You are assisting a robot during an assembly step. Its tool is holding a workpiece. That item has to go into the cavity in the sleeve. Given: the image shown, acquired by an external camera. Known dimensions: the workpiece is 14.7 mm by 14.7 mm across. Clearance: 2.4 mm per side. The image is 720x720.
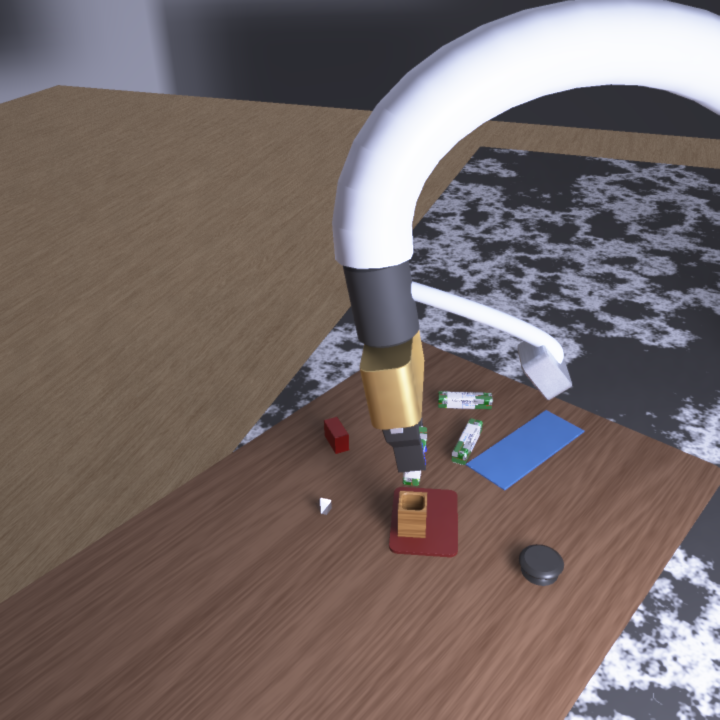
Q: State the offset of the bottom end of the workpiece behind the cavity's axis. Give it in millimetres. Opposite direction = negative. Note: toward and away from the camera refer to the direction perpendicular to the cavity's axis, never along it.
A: 11.3
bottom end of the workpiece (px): (410, 479)
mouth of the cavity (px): (412, 501)
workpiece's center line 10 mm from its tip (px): (412, 471)
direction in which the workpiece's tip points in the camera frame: [-0.06, 0.76, 0.64]
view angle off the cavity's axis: 46 degrees
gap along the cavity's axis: 16.4 mm
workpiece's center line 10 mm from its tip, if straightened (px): (411, 470)
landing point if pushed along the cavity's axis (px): (410, 492)
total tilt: 8 degrees
